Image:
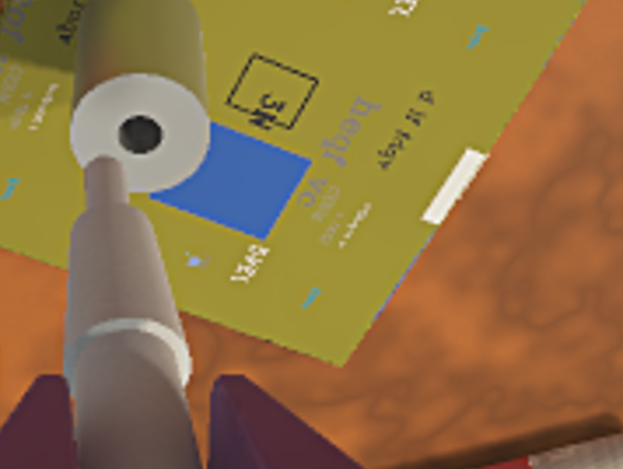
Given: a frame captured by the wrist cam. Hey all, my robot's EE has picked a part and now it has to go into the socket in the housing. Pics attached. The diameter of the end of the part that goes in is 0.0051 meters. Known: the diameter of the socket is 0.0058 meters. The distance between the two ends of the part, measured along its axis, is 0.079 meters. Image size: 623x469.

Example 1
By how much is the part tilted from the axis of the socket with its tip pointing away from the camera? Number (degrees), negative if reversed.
2

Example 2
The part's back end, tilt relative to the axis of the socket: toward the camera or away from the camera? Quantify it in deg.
2° toward

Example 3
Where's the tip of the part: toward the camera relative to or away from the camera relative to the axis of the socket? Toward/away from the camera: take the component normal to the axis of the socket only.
toward

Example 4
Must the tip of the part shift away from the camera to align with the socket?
yes

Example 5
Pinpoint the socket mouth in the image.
(140, 135)

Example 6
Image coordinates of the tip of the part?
(104, 170)

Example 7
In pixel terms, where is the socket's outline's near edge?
(140, 115)

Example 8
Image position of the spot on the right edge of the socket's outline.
(162, 135)

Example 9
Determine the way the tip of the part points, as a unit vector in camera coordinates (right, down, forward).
[0.00, -0.57, 0.82]

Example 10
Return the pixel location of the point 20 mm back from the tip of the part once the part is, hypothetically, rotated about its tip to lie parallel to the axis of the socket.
(99, 270)

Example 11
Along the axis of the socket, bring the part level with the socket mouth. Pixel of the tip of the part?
(105, 126)
